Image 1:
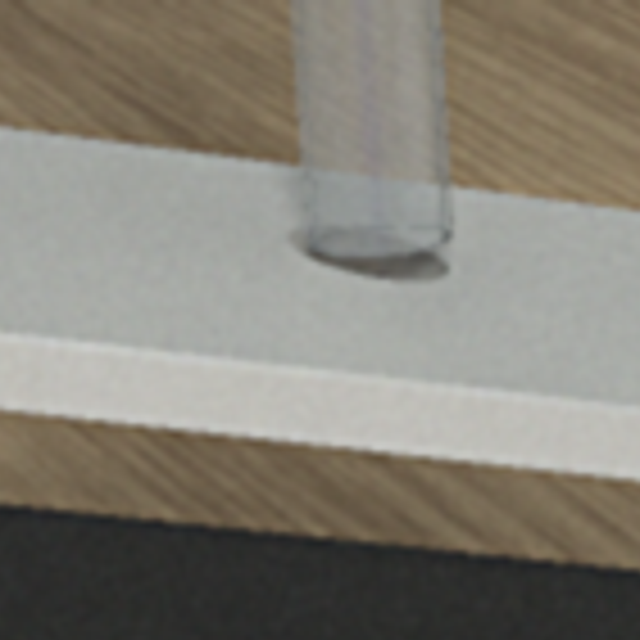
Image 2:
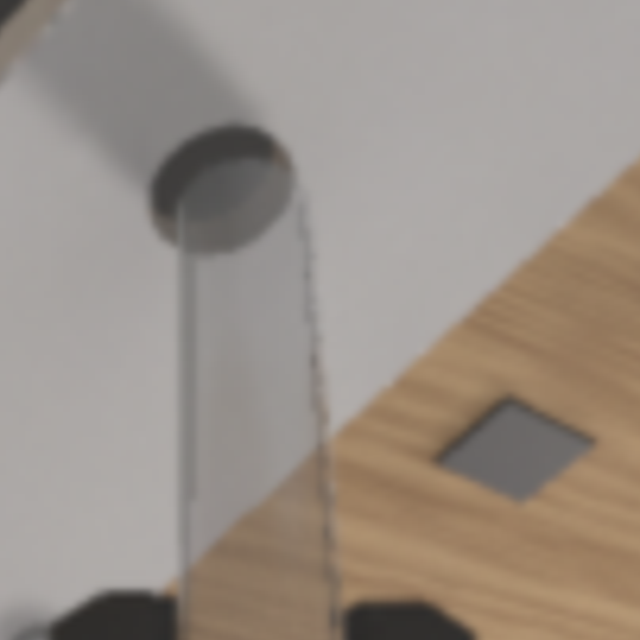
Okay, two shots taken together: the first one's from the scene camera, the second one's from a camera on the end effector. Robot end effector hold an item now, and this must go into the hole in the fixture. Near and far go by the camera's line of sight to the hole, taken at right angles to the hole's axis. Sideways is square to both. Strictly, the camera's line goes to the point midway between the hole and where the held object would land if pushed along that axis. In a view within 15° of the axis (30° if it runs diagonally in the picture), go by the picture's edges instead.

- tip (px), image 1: [381, 240]
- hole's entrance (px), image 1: [368, 253]
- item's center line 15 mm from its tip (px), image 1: [366, 25]
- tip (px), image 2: [245, 213]
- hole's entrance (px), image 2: [221, 192]
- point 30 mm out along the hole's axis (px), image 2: [352, 439]
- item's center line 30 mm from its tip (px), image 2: [256, 501]
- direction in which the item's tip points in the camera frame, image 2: [0.01, -0.74, 0.68]
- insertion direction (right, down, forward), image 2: [-0.25, -0.66, 0.71]
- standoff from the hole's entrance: 2 mm
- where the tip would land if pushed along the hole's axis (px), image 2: [239, 202]
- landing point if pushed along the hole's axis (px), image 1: [376, 262]
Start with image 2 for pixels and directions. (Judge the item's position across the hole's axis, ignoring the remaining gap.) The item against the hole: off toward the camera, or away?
away
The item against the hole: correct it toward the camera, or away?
toward the camera
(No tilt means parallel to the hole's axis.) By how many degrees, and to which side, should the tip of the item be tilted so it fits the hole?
16° to the left
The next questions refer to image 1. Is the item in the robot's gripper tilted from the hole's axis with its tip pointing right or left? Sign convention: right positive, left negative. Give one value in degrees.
16
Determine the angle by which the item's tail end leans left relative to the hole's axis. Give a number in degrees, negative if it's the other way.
16
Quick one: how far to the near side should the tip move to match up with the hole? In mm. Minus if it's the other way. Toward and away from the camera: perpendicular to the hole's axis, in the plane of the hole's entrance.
-2
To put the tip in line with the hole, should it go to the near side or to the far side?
far side
